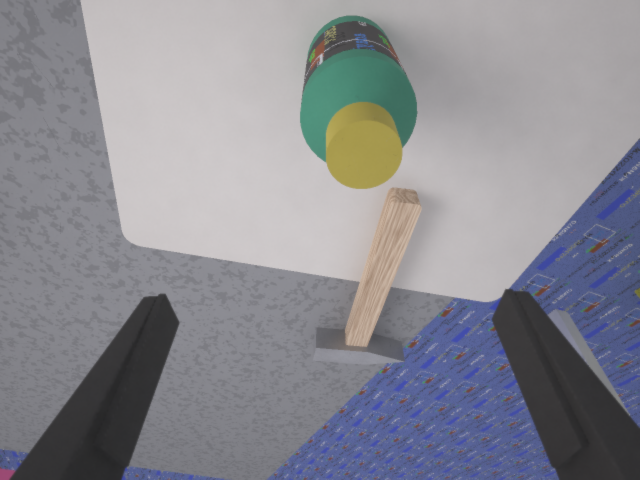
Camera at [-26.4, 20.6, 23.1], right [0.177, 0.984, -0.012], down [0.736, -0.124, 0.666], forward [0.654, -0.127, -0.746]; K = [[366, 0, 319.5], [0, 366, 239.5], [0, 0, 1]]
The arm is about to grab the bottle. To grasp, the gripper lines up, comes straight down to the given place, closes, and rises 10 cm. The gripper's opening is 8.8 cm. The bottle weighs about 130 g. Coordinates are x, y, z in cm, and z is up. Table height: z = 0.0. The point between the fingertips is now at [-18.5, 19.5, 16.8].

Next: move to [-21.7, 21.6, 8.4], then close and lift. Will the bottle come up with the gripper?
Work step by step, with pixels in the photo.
Open fingertips: [257, 72] and [490, 64]
Their height above the table: 8.4 cm
Way in: clear.
The fingers overlap it by 0.5 cm from their tips.
They meet a corner or a slope.
That's too steep for friction to hold.
Answer: No.
